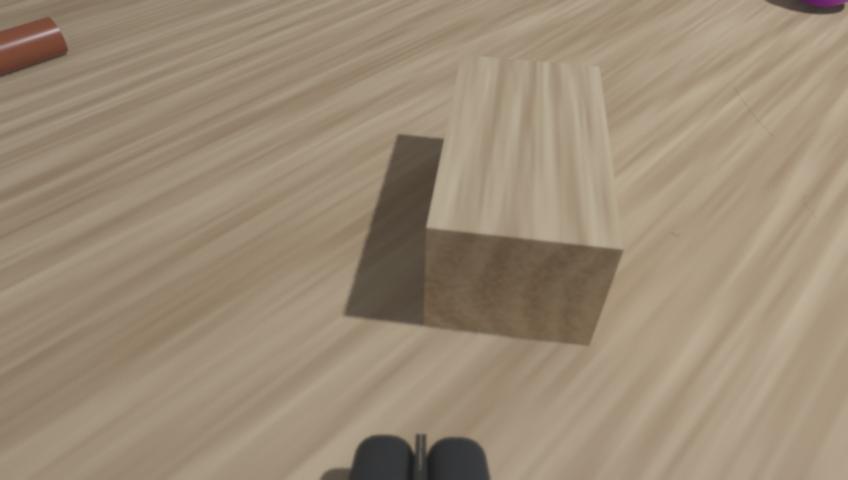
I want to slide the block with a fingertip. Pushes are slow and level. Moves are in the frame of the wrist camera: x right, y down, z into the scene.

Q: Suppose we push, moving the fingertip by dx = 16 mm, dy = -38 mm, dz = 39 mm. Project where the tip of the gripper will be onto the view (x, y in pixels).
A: [476, 273]

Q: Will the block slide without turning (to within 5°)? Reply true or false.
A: true
